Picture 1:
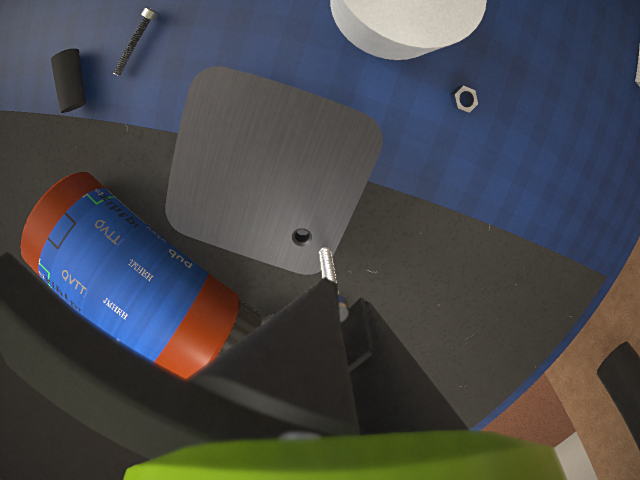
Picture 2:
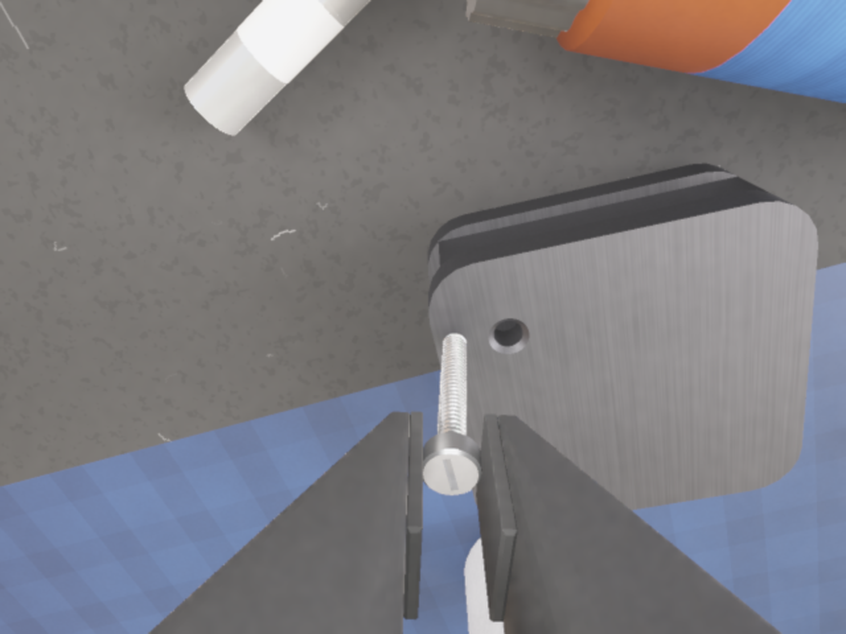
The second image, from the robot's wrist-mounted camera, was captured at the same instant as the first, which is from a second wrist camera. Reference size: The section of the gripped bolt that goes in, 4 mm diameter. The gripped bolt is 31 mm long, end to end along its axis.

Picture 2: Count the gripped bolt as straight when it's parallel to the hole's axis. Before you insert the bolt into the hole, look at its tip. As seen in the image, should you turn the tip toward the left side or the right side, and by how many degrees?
The left side, 4 degrees

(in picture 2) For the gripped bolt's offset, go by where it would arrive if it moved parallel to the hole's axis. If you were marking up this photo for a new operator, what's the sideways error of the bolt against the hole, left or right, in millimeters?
Left, 9.3 mm

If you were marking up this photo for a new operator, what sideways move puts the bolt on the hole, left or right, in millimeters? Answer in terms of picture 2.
Right, 9.3 mm
